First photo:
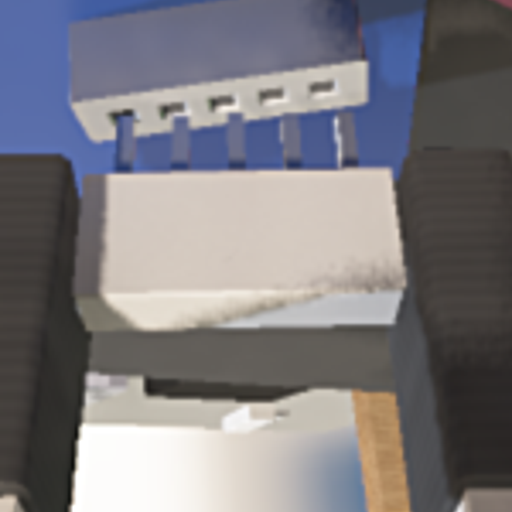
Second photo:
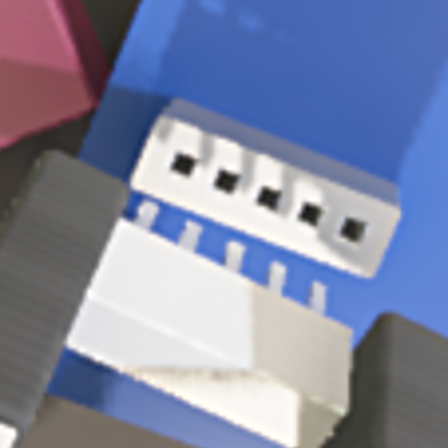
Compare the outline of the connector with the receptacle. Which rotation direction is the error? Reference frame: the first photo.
Clockwise
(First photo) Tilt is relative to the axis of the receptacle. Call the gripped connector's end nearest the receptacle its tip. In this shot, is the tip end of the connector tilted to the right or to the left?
It's tilted to the right.
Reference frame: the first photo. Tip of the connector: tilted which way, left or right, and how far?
4° to the right
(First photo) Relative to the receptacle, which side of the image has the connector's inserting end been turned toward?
Right
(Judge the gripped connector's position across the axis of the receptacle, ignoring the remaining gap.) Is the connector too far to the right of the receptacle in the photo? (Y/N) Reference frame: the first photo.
Y
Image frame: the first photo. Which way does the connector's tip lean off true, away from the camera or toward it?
Away
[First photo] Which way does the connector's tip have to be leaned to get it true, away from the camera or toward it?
Toward
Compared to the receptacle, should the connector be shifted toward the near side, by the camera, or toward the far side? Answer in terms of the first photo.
Toward the far side, 5.1 mm.
